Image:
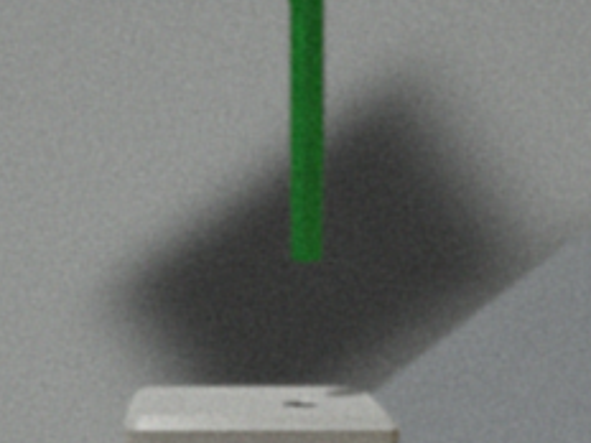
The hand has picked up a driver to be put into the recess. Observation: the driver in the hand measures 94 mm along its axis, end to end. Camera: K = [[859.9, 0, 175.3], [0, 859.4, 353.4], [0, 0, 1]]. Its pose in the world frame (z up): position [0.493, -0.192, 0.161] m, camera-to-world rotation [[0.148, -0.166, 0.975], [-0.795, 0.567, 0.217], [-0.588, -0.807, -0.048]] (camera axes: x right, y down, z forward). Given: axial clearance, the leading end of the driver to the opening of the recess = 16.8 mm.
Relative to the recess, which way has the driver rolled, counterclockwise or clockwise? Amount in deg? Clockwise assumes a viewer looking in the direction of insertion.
Hard to tell from this view: probably between 42 degrees clockwise and 6 degrees clockwise. A closer look or another angle would help.
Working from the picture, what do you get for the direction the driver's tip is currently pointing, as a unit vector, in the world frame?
[0.22, 0.56, -0.80]
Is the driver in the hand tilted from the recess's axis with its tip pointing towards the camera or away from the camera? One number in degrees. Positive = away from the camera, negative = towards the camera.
13
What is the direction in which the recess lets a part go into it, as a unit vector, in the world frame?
[0.00, 0.59, -0.80]
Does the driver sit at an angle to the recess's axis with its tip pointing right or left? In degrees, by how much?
right, 1 degree
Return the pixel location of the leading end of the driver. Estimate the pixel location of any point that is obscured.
(307, 258)
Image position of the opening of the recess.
(301, 402)
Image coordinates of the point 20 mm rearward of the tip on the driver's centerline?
(306, 70)
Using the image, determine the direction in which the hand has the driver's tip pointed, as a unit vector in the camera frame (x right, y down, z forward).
[0.06, 0.93, 0.37]
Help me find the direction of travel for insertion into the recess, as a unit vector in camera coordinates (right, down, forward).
[0.00, 0.99, 0.17]
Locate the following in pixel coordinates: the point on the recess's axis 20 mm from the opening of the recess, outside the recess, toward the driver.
(305, 229)
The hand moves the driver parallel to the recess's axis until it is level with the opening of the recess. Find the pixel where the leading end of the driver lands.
(303, 405)
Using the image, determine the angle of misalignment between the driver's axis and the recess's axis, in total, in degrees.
13 degrees
